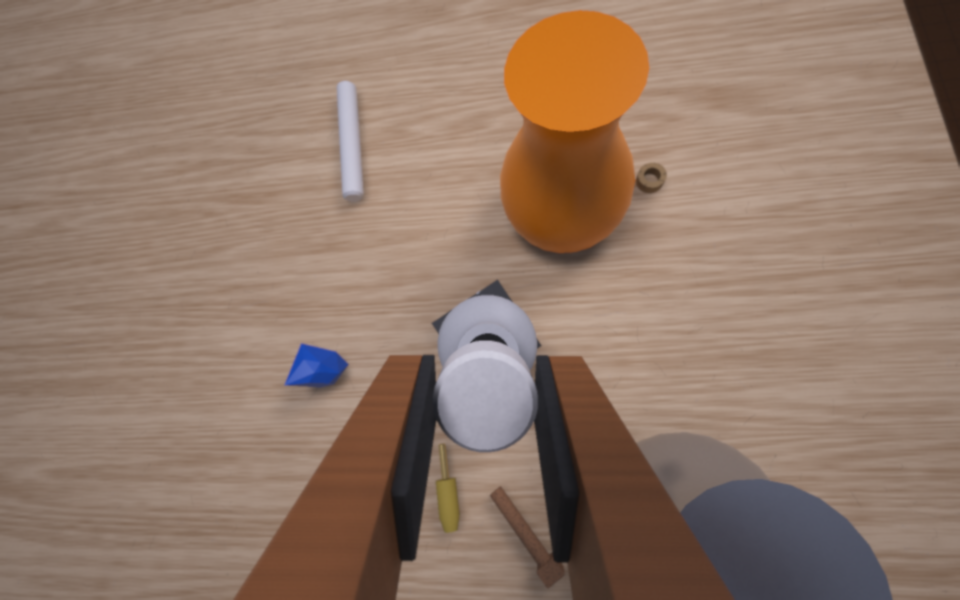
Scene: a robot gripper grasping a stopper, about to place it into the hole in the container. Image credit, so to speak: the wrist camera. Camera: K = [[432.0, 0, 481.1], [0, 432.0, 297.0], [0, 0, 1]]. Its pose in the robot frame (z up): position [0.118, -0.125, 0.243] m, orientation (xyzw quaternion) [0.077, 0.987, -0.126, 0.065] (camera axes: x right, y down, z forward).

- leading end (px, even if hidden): (485, 363)
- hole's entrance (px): (488, 354)
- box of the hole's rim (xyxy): [466, 333, 509, 376]
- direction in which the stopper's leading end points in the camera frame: [0.01, -0.10, 0.99]
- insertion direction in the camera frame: [0.01, 0.03, 1.00]
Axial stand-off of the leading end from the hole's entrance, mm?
Unclear from nearly end-on: roughly 24 to 39 mm. A side view would settle it.
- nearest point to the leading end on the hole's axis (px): (489, 368)
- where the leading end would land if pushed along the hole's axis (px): (485, 351)
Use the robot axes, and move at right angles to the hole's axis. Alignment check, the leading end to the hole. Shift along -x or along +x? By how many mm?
0.6 mm -x
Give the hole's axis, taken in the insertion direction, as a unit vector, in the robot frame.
[0.11, -0.23, -0.97]
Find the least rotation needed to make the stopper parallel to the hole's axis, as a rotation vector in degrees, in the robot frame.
[7, -1, 1]
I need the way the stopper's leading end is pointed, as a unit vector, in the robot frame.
[0.08, -0.35, -0.93]
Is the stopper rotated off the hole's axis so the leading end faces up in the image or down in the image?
up
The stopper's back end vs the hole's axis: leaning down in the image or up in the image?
down
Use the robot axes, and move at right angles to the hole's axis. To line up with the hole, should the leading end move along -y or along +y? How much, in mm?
1.2 mm +y
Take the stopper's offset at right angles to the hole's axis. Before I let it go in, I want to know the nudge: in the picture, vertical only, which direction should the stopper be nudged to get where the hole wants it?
Down
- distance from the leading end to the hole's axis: 1.4 mm
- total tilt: 7°
